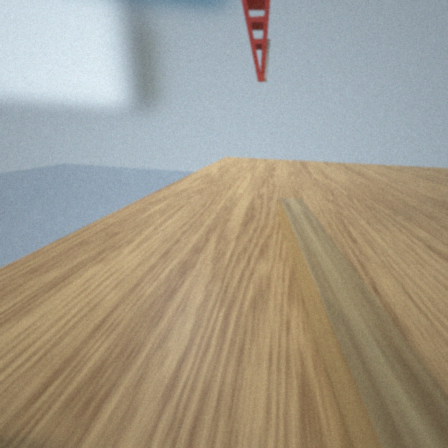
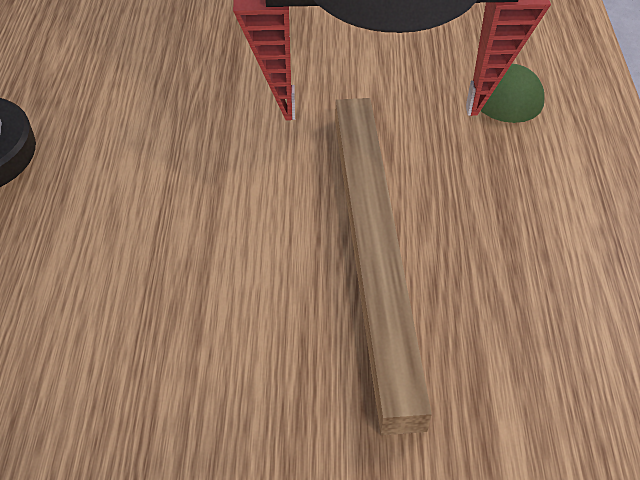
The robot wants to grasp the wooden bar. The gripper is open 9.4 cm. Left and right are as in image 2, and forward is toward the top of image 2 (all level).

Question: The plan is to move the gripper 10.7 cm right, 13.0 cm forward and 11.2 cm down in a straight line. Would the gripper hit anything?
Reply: No.
